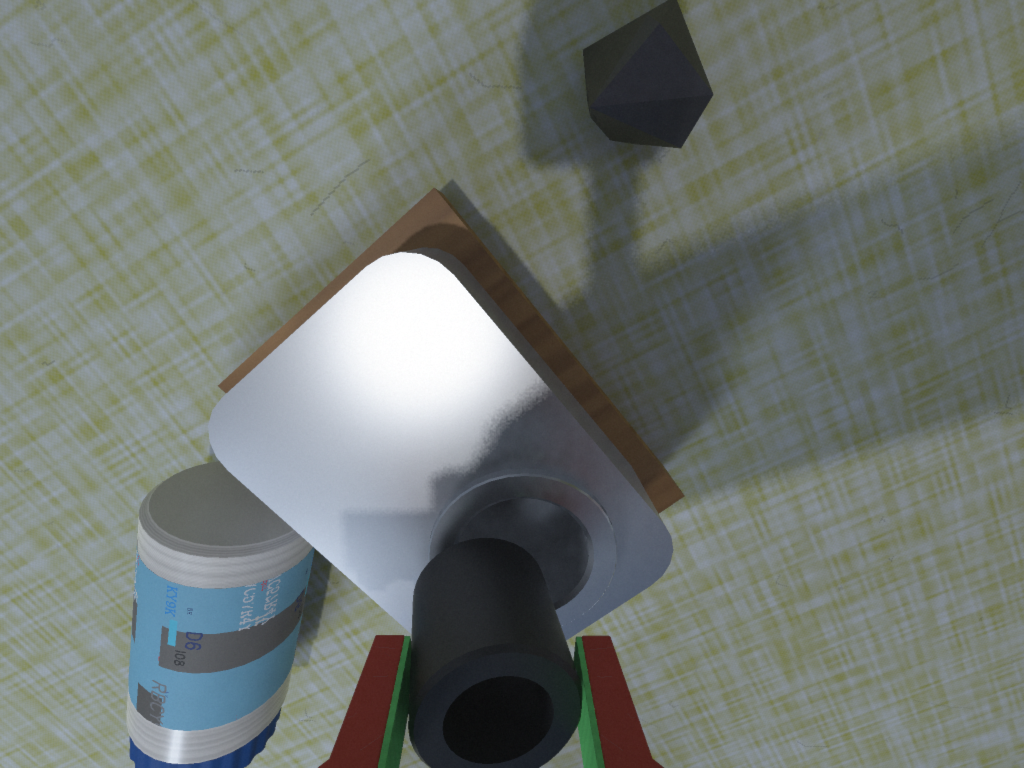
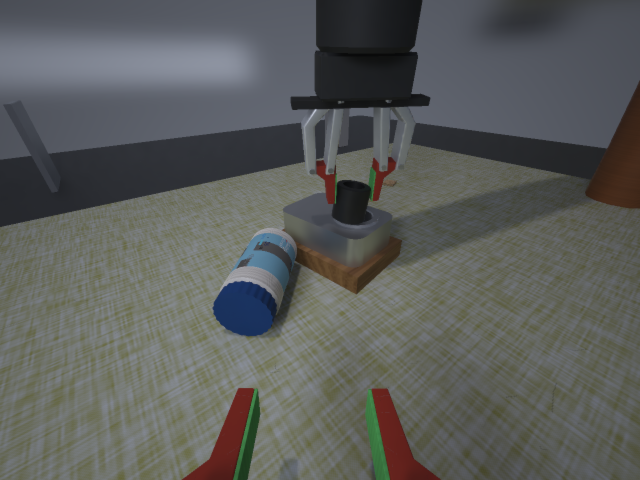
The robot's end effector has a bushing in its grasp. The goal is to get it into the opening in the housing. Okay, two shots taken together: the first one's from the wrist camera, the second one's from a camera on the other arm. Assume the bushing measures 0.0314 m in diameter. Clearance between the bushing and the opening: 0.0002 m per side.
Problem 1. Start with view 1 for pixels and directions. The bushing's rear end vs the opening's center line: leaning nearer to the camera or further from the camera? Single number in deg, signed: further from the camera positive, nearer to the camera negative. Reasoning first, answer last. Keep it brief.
If it were straight, the bushing would be seen about 42° from end-on
It's seen about 41° from end-on
Its rear end leans 42 - 41 = 1° nearer to the camera, so its leading end points further from the camera
Answer: -1
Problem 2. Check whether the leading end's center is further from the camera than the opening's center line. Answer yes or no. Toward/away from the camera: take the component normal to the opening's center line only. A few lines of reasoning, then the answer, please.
View 1: leading end at [480, 595], opening at [522, 559]
View 2: leading end at [347, 216], opening at [355, 214]
Let g be the gap along the axis, d the offset away from view 1's camera, and s the offset to the right in view 1
s ≈ -10.2 mm
In view 1 it looks 7.3 mm out along the axis: 0.62 g + 0.78 d + 0.05 s = 7.3
In view 2 it looks -2.5 mm out along the axis: 0.9 g - 0.42 d + 0.13 s = -2.5
Solving: g = 2.5 mm, d = 8.1 mm
Answer: Yes
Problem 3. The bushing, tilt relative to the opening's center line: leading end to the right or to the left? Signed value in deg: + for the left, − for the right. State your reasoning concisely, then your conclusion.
Leading end at [480, 595]
30 mm back along its center line: [498, 715]
If it were straight, that would be at [473, 720]
The difference has a component of 24.7 px to the right
At about 5.66 px/mm, that's 24.7 / 5.66 = 4.4 mm
Its rear end leans asin(4.4 / 30) = 8° that way, so its leading end points to the left
Answer: 8
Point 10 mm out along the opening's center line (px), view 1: [525, 590]
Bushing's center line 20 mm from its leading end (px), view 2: [351, 196]
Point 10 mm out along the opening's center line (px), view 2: [356, 205]
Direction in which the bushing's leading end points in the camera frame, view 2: [-0.13, 0.87, 0.48]
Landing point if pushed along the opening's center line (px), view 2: [347, 219]
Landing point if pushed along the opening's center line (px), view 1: [480, 588]
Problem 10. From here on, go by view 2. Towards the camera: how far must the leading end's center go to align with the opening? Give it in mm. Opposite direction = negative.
-10.6
